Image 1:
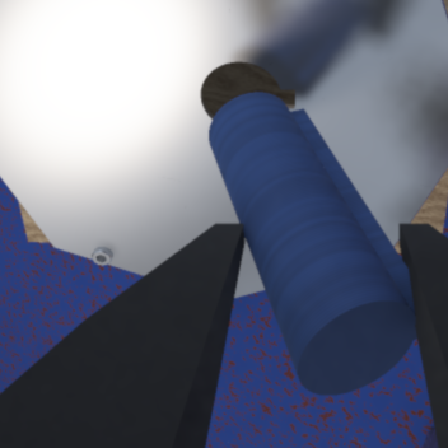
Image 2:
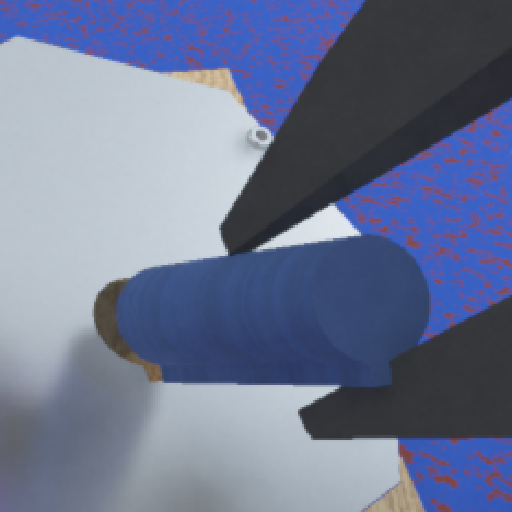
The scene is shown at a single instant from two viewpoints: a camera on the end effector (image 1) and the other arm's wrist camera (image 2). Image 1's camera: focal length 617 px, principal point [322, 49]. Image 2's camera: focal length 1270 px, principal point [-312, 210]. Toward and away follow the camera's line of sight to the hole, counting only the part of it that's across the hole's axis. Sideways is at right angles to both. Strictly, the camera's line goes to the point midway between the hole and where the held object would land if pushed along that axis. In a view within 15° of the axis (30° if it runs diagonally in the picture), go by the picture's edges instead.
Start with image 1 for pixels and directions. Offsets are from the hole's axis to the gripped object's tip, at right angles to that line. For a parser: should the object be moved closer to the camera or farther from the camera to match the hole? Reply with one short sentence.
It should be moved closer to the camera.
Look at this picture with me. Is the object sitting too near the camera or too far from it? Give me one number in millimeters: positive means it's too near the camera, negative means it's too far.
-0.8 mm
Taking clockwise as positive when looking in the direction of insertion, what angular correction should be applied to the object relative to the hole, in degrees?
2°
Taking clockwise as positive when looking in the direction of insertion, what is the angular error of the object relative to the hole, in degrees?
-2°
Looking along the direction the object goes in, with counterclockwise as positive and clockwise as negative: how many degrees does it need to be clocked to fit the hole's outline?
-2°
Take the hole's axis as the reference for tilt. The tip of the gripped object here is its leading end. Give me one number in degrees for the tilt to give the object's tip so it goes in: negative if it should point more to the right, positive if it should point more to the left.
-22°
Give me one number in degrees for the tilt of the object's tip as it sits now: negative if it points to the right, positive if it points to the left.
+22°
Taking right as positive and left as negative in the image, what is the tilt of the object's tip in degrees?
-22°
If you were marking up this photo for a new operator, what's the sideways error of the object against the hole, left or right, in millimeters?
Right, 3.9 mm
